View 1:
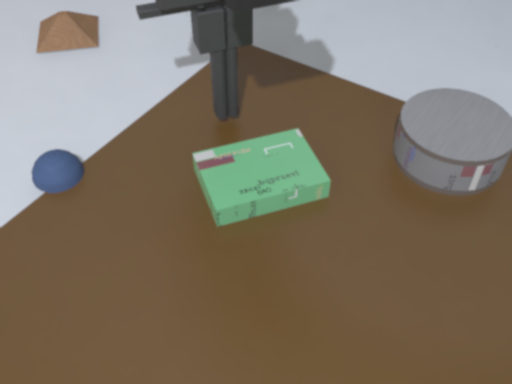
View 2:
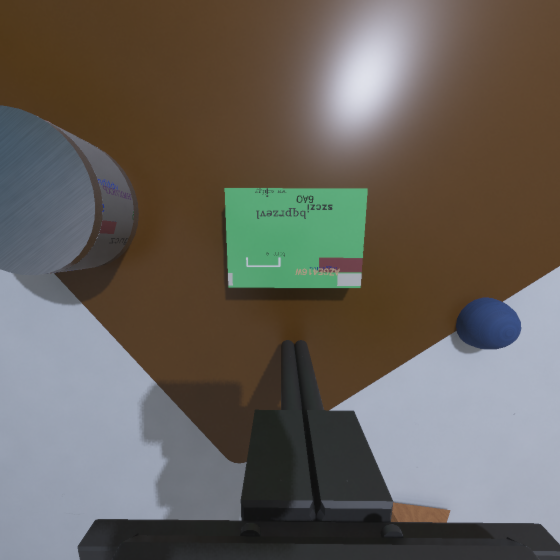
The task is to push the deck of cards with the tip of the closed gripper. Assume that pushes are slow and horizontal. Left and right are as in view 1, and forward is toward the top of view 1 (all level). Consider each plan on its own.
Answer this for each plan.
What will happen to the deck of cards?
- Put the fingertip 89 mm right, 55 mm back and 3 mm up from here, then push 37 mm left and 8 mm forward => It slides, and turns counterclockwise by about 15° (seen from above).
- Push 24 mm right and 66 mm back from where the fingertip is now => It slides along with almost no turn.
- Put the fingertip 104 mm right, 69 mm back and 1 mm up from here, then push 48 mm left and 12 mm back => It slides, and turns clockwise by about 5° (seen from above).
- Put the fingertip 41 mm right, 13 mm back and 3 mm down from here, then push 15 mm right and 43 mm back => It slides, and turns clockwise by about 25° (seen from above).
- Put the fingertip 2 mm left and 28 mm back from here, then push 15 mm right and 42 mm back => It slides, and turns counterclockwise by about 15° (seen from above).
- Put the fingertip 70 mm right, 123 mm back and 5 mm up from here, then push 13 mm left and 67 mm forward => It slides, and turns counterclockwise by about 45° (seen from above).
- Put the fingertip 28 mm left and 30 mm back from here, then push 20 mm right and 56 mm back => It slides, and turns counterclockwise by about 30° (seen from above).
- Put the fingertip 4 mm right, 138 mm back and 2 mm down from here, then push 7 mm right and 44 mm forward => It slides, and turns clockwise by about 20° (seen from above).
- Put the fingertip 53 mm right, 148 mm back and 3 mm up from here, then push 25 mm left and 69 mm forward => It slides along with almost no turn.
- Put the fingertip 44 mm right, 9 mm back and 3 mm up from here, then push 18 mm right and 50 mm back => It slides, and turns clockwise by about 30° (seen from above).
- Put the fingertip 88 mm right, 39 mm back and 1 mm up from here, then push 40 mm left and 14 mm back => It slides, and turns counterclockwise by about 10° (seen from above).
